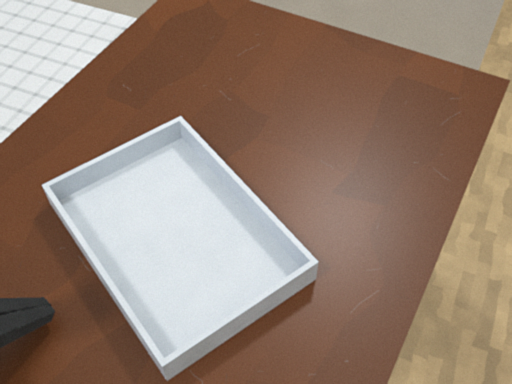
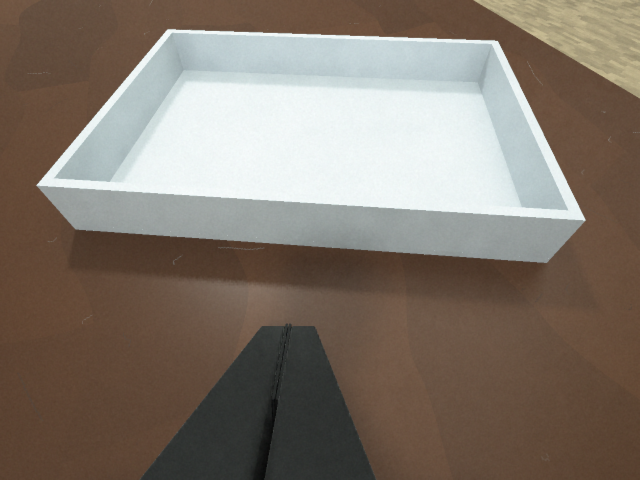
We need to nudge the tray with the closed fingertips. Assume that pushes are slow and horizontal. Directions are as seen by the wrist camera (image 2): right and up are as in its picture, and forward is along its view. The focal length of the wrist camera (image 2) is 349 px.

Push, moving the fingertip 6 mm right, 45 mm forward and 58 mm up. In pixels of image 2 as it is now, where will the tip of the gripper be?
(312, 172)

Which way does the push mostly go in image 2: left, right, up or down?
up

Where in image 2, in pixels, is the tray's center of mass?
(317, 131)

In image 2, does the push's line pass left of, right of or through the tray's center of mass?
Through it

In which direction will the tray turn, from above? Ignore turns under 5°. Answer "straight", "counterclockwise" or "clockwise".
straight
